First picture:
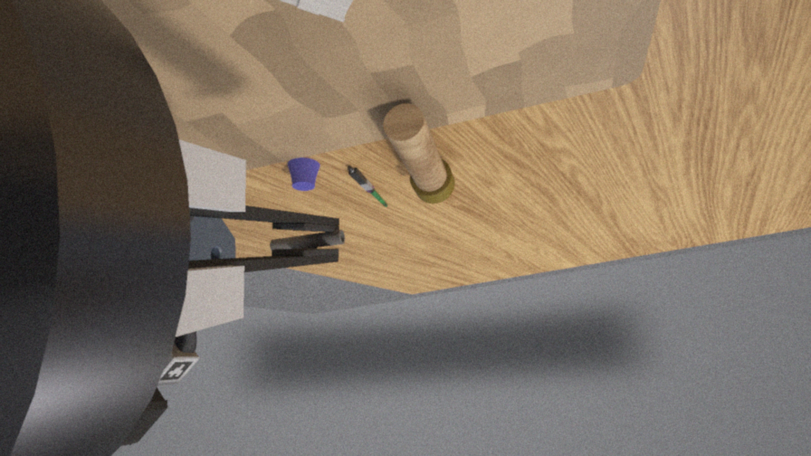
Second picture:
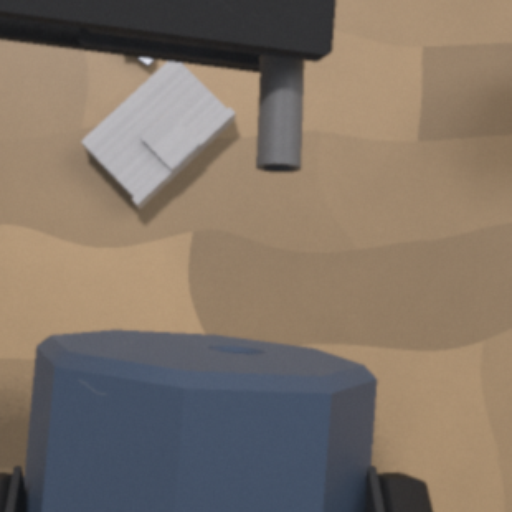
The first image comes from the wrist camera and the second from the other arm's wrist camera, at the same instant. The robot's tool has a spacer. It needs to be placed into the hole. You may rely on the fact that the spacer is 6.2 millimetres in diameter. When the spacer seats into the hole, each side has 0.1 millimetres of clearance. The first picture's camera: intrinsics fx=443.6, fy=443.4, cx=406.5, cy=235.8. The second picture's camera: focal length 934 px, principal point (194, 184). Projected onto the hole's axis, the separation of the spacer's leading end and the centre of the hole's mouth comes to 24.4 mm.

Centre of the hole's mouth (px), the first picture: (216, 254)
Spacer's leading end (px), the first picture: (273, 246)
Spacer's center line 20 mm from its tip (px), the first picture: (316, 240)
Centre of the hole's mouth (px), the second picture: (236, 349)
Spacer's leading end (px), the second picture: (278, 168)
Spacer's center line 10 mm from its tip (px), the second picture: (281, 97)
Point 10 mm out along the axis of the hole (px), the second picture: (242, 272)
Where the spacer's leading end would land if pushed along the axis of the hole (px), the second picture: (264, 347)
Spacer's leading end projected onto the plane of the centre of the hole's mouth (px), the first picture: (223, 245)

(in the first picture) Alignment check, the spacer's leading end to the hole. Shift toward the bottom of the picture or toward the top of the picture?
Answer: Down

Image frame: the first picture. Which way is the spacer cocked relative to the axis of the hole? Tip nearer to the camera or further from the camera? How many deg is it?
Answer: 0°

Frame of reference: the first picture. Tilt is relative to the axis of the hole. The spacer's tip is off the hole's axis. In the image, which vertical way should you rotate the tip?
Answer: Up

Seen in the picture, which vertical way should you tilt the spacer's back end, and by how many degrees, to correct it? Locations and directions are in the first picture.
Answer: Down, 8°

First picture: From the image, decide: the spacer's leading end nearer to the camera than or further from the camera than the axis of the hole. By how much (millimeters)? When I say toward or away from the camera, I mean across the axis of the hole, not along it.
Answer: 4.9 mm further

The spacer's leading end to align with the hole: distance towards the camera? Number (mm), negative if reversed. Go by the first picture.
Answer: 4.9
